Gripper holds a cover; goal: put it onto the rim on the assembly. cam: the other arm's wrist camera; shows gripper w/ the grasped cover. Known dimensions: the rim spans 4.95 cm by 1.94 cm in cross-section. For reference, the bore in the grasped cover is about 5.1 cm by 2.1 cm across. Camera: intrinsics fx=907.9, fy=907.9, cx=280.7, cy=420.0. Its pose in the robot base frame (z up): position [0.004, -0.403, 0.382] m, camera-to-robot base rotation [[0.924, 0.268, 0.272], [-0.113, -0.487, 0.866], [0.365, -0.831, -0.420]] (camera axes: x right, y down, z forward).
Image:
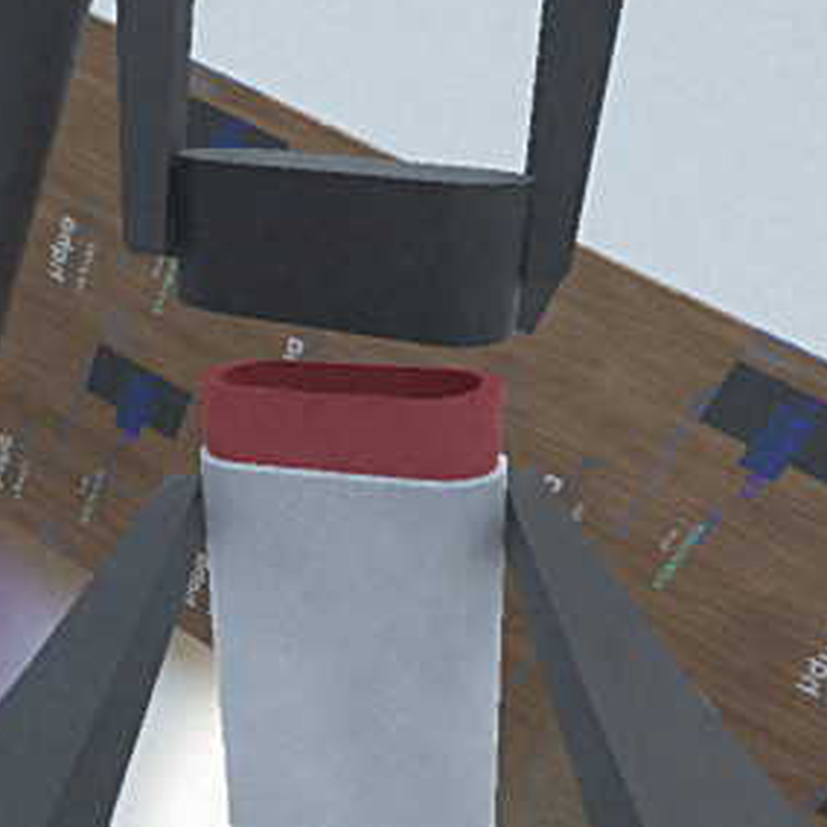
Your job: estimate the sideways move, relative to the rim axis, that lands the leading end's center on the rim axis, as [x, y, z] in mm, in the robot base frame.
[1.4, 2.5, 0.0]
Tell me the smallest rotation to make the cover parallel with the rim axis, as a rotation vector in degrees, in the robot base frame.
[-4, -5, -1]
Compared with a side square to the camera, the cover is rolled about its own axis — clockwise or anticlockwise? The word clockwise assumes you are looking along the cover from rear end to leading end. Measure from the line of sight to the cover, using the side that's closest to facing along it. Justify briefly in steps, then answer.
Across its leading end, its midline runs from (185, 289) to (511, 336)
Square to the camera, that would run from (170, 300) to (511, 322)
So it's rolled about 17° clockwise
So: Clockwise
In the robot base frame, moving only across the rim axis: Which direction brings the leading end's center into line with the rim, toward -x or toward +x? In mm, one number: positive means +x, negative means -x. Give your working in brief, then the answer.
Move to the right ≈ 0.9 mm, along [0.90, -0.16, 0.41]
Move away from the viewer ≈ 2.7 mm, along [0.23, 0.96, -0.12]
x: 0.9 × 0.9 + 2.7 × 0.23 = 1.4 mm
So: 1.4
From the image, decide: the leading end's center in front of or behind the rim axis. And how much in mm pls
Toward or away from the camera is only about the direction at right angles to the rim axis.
In front, 2.7 mm
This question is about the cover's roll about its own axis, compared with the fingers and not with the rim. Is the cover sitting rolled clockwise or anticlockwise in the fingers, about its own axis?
Clockwise
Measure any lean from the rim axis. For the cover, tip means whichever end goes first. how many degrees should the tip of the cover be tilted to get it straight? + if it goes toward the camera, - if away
+4°
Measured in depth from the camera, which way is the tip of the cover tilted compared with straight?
Away from the camera
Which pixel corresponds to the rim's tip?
(346, 377)
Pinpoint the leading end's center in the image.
(338, 311)
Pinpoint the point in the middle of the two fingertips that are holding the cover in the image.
(341, 270)
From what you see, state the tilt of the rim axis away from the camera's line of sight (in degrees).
75 degrees
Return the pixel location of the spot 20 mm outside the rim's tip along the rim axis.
(343, 253)
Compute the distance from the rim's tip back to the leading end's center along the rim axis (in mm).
11.4 mm
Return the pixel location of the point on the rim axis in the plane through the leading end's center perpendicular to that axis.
(344, 307)
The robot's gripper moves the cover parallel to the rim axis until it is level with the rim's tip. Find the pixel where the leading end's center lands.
(340, 382)
